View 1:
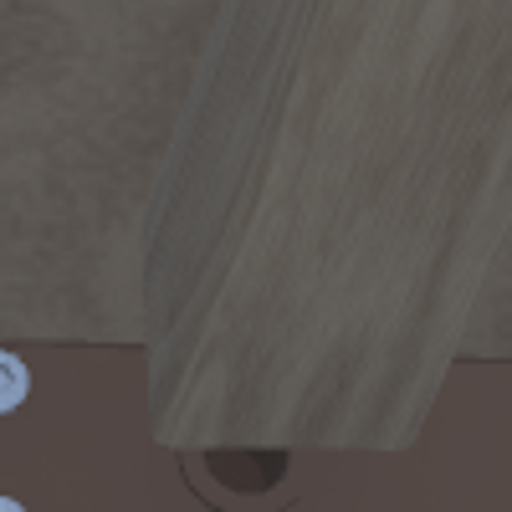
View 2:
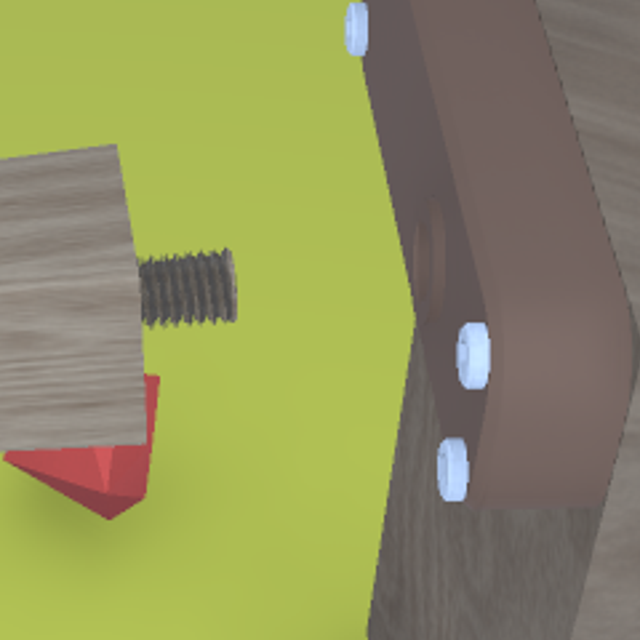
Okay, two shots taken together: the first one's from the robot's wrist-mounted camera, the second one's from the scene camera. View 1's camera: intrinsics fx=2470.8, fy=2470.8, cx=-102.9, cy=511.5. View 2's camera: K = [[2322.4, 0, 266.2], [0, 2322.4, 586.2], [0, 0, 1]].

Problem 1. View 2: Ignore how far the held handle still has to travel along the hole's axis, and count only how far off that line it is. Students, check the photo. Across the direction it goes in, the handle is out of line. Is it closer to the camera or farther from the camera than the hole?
Closer
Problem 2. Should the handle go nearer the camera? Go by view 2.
No
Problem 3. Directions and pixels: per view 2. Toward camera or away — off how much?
2.9 mm toward the camera.
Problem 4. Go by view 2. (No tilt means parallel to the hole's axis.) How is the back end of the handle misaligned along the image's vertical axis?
Tilted down
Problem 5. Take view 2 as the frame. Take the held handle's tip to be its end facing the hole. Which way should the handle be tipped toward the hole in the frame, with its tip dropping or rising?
dropping
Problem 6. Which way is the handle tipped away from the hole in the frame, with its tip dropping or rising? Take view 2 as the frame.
rising
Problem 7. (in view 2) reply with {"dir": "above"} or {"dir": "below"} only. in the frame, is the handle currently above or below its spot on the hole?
{"dir": "below"}
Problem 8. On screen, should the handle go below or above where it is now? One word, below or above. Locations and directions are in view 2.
above
